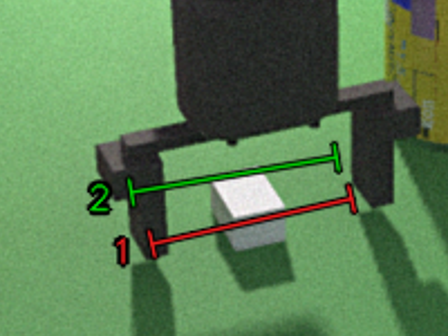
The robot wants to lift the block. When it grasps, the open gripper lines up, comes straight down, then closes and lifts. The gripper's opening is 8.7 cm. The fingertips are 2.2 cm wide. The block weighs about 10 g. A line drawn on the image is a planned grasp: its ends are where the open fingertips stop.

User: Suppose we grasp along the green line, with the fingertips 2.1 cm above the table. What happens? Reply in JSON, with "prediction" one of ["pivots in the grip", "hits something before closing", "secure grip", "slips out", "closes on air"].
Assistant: {"prediction": "closes on air"}
